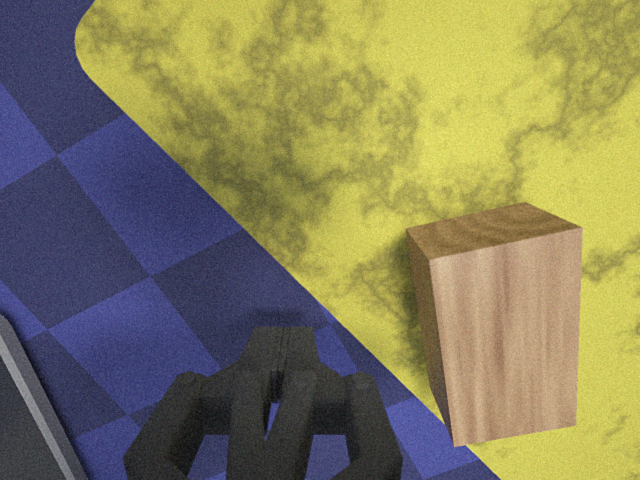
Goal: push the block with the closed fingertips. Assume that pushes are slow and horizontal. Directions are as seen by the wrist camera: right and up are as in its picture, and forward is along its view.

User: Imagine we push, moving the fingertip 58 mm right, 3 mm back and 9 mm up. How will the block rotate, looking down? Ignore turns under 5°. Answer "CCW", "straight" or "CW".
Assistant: CW

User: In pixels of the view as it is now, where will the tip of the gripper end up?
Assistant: (460, 317)

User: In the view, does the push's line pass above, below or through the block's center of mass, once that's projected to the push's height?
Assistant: Above it
